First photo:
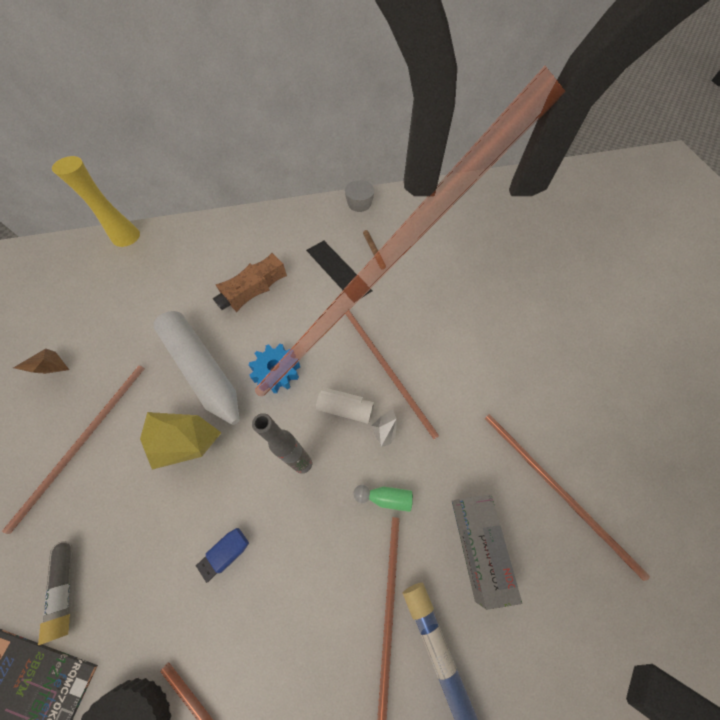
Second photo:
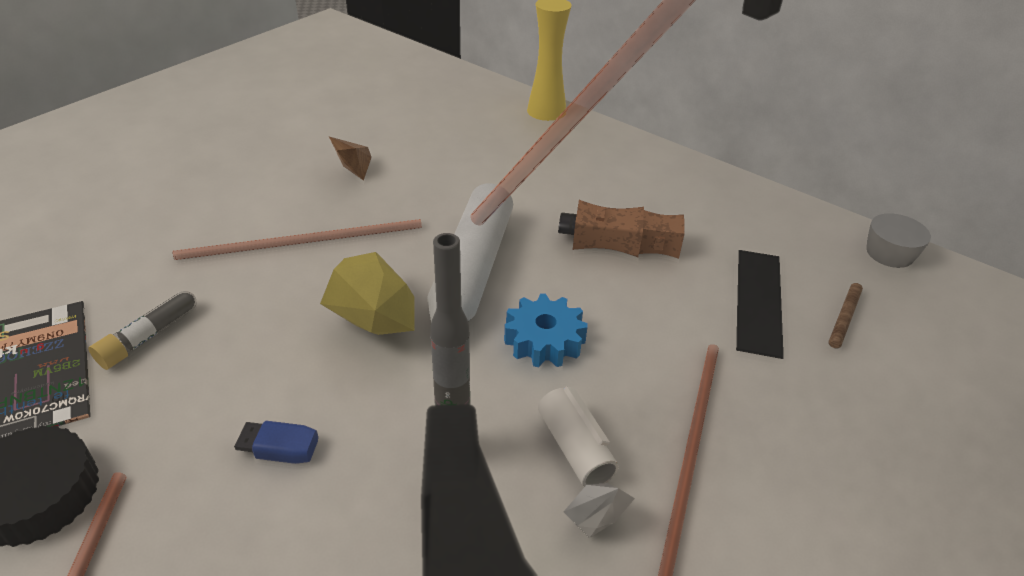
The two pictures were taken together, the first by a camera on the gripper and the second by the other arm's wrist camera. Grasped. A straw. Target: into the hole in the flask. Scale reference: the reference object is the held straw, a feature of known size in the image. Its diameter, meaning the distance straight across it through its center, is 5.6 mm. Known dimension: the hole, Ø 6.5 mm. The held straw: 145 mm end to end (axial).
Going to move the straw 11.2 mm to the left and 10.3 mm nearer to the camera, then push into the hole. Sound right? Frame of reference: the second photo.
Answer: No. Tilt the straw's top 23 deg to the left and 26 deg further from the camera, pivoting on its tip. Then make that move, and push it straight in.
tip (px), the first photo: [260, 390]
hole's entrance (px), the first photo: [261, 422]
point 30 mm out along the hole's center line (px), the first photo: [240, 401]
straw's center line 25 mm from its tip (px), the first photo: [281, 369]
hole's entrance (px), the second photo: [446, 240]
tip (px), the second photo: [477, 218]
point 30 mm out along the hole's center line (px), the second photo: [443, 166]
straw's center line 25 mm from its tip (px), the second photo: [507, 185]
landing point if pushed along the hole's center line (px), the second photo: [477, 222]
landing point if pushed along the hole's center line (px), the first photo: [261, 392]
